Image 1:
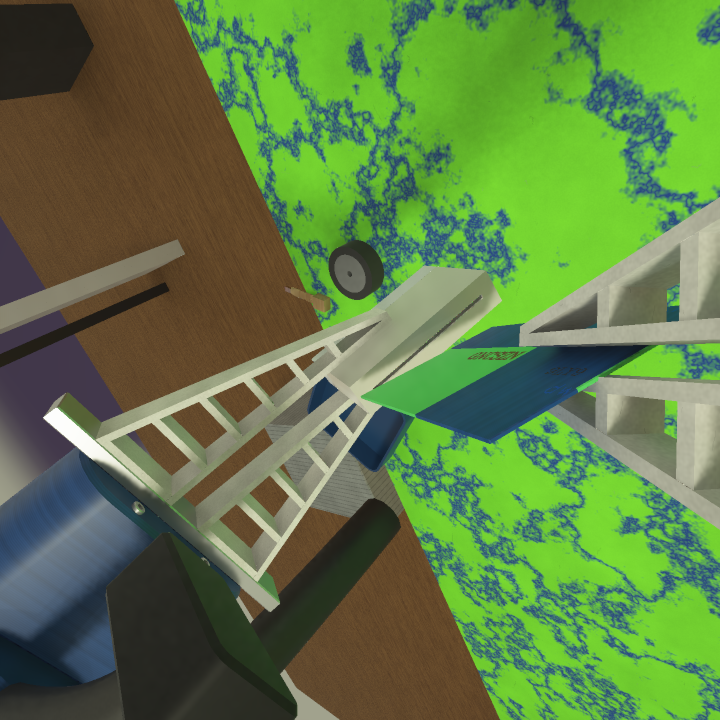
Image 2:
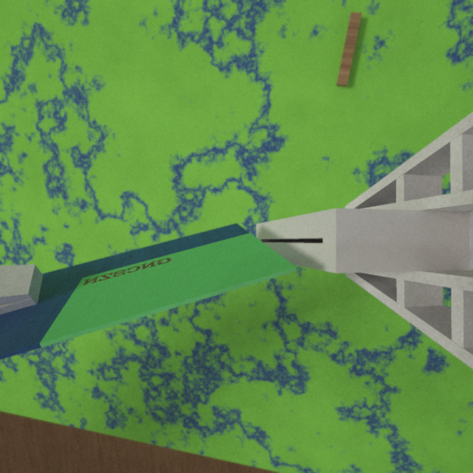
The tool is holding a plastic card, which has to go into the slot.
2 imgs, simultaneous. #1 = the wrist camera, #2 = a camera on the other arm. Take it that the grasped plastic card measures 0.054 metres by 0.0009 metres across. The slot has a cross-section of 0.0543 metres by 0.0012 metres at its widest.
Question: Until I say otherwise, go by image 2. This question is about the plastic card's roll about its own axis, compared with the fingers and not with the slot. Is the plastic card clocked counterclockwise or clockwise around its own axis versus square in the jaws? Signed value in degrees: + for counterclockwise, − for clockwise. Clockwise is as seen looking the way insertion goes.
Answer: +27

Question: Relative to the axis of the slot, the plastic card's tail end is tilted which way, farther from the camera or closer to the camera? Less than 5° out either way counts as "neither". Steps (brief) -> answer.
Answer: If it were straight, the plastic card would be seen about 74° from end-on
It's seen about 76° from end-on
Its tail end leans 76 - 74 = 2° farther from the camera, so its tip points closer to the camera
=> neither

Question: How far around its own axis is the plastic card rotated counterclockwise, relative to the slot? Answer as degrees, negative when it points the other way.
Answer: -14

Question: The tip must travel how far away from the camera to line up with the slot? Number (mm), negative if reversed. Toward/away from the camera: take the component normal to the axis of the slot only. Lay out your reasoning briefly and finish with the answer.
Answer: Image 2: tip at (259, 240), slot at (283, 240)
Image 1: tip at (428, 361), slot at (429, 342)
Let g be the gap along the axis, d the offset away from image 2's camera, and s the offset downward in image 2
s ≈ -0.1 mm
In image 2 it looks 7.0 mm out along the axis: 0.94 g + 0.34 d = 7.0
In image 1 it looks 6.4 mm across the axis (down is positive): -0.84 d - 0.55 s = 6.4
Solving: g = 10.2 mm, d = -7.6 mm
=> +7.6

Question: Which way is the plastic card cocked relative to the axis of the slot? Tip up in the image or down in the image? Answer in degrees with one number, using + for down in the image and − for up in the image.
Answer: -15

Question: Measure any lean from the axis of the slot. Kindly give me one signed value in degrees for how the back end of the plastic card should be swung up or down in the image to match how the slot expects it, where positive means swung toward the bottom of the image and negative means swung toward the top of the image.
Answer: -15°
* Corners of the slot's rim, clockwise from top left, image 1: (375, 386), (479, 297), (480, 299), (377, 389)
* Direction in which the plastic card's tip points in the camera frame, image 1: [-0.24, -0.01, 0.97]
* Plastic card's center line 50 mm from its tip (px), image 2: (84, 288)
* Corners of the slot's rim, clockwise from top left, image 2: (261, 239), (320, 238), (320, 243), (261, 242)
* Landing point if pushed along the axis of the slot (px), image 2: (291, 240)
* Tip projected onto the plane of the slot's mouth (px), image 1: (414, 355)

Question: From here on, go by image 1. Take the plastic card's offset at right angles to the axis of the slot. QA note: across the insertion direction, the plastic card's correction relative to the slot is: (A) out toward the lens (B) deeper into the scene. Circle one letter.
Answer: B

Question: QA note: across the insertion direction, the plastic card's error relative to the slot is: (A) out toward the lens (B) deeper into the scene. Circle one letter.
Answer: A

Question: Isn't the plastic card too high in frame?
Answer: No

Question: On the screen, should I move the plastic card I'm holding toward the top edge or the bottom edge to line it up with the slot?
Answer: top
